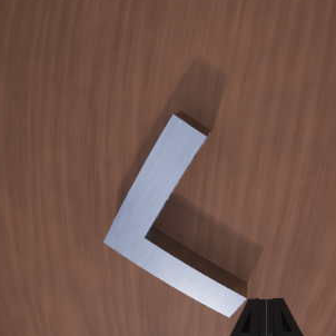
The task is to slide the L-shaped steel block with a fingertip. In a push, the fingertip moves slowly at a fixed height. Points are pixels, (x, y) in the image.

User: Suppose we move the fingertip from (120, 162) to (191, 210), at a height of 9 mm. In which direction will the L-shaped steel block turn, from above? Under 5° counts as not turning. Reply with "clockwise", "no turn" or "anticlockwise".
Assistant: clockwise
